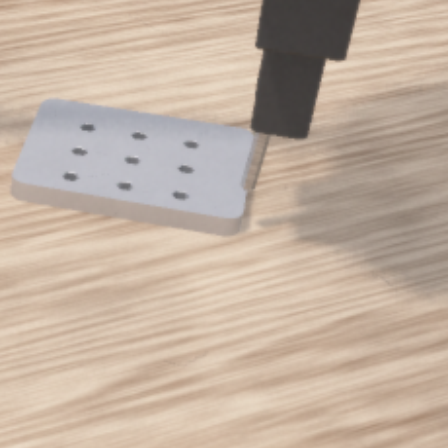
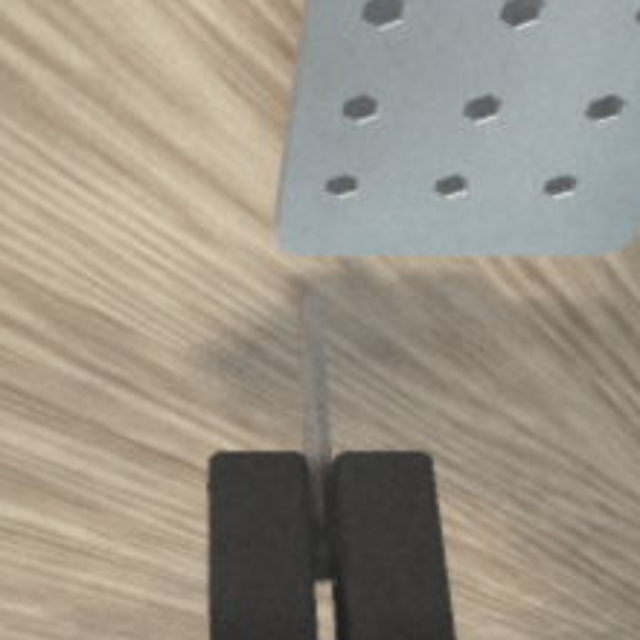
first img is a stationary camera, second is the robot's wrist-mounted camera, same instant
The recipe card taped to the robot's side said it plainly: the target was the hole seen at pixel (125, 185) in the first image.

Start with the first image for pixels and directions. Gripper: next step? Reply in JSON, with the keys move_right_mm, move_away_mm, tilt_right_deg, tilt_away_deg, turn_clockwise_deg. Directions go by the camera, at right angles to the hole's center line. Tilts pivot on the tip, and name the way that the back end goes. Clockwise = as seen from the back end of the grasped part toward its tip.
{"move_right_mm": -30.6, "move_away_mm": 3.4, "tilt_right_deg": -4, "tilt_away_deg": 0, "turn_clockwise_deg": 0}
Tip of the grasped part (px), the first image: (247, 187)
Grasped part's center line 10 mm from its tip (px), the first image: (257, 153)
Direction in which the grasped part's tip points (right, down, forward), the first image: [-0.10, 0.79, 0.60]
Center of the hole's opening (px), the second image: (360, 109)
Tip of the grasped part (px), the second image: (308, 299)
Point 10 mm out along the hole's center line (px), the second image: (368, 180)
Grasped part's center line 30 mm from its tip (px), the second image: (321, 515)
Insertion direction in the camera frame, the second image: [0.00, -0.88, 0.48]
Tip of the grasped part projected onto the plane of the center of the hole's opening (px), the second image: (305, 254)
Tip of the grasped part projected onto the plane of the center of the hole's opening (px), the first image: (242, 211)
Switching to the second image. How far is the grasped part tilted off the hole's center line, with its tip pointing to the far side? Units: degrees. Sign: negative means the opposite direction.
-4
